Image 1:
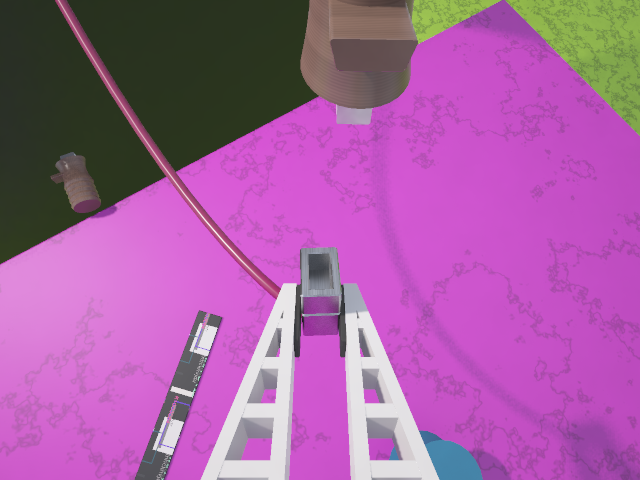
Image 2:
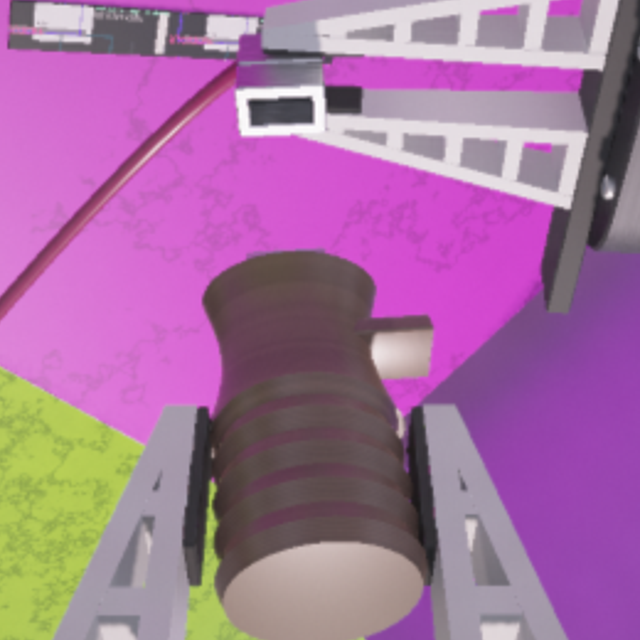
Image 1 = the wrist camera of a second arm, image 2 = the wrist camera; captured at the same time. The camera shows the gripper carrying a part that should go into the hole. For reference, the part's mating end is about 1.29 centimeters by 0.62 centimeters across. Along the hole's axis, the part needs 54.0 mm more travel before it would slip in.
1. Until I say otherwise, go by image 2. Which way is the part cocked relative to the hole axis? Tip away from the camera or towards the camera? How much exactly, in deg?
Away, 1°

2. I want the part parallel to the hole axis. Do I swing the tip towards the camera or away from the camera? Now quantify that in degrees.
Towards, 1°

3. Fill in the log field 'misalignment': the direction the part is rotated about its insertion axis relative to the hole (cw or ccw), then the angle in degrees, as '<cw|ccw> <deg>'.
cw 3

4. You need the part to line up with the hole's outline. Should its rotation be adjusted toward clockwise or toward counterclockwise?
It should be adjusted toward counterclockwise.

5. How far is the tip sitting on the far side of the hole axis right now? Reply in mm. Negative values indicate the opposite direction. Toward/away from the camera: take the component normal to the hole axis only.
-6.0

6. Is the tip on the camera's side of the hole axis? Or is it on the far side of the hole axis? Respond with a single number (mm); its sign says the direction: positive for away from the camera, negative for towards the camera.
-6.0

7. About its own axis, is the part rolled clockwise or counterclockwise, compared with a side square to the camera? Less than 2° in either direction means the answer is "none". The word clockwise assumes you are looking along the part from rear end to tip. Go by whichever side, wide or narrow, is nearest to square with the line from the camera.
Clockwise

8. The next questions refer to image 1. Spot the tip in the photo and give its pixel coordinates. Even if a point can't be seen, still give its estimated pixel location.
[351, 104]

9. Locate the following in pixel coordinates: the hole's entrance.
[319, 269]

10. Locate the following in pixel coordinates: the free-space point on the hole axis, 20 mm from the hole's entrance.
[320, 222]

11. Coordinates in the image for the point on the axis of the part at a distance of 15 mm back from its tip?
[358, 24]

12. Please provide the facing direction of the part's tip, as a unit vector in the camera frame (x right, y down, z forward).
[-0.02, 0.61, 0.79]

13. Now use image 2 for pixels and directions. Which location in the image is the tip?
[286, 263]

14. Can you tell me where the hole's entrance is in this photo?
[281, 111]

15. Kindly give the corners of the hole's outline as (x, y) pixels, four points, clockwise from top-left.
[247, 99], [312, 96], [313, 123], [250, 126]

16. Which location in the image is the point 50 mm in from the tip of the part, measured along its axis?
[315, 523]

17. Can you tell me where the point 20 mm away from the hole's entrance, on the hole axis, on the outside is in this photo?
[280, 169]

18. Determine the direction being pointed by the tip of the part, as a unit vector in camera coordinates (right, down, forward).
[-0.10, -0.68, 0.73]

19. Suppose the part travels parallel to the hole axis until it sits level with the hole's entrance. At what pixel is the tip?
[287, 86]

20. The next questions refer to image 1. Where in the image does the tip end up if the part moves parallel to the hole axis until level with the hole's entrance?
[340, 273]

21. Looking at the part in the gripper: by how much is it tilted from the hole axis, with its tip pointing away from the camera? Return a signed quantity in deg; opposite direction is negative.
+4

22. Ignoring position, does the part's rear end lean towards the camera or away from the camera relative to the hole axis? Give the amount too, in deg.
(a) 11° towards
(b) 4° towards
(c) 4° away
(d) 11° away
b
